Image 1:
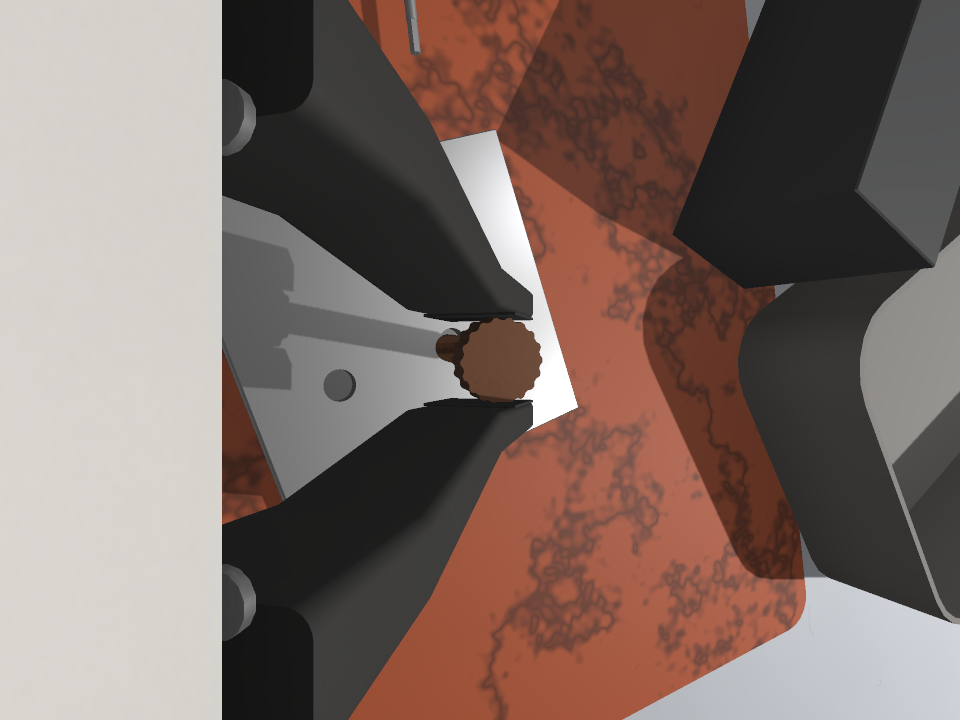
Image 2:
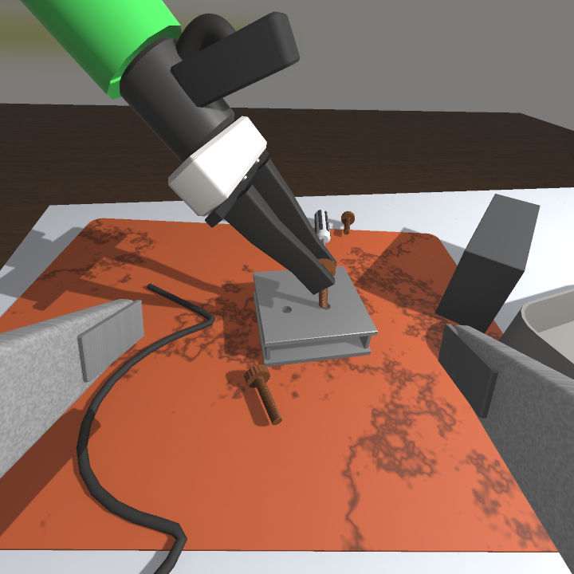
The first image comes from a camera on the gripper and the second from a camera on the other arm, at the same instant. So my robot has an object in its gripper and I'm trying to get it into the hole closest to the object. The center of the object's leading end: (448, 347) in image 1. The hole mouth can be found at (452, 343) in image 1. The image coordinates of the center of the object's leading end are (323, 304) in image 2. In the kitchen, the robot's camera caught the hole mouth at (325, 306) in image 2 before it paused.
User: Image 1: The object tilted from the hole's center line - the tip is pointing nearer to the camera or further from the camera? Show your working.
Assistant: Tip at (448, 347)
30 mm back along its center line: (482, 356)
If it were straight, that would be at (494, 347)
The difference has a component of 12.3 px nearer to the camera
At about 3.72 px/mm, that's 12.3 / 3.72 = 3.3 mm
Its rear end leans asin(3.3 / 30) = 6° that way, so its tip points further from the camera
Answer: further
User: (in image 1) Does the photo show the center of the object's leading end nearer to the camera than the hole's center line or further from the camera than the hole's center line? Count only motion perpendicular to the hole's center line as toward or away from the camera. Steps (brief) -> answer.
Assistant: Image 1: tip at (448, 347), hole at (452, 343)
Image 2: tip at (323, 304), hole at (325, 306)
Let g be the gap along the axis, d the offset away from image 1's camera, and s the offset downward in image 1
s ≈ 1.3 mm
In image 1 it looks -1.3 mm out along the axis: 0.38 g + 0.92 d - 0.01 s = -1.3
In image 2 it looks 0.8 mm out along the axis: 0.74 g + 0.04 d - 0.67 s = 0.8
Solving: g = 2.4 mm, d = -2.4 mm
Answer: nearer
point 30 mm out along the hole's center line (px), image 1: (498, 341)
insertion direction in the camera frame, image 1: [-0.43, -0.02, 0.90]
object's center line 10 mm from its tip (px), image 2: (323, 296)
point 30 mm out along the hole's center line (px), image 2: (330, 279)
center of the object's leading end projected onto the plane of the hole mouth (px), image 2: (322, 306)
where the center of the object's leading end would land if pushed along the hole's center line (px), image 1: (445, 347)
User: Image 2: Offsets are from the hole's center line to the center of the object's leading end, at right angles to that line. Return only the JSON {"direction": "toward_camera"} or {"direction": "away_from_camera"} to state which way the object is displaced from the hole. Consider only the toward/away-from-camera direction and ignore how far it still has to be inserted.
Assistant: {"direction": "toward_camera"}
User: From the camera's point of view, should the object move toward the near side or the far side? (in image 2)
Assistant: Toward the far side.
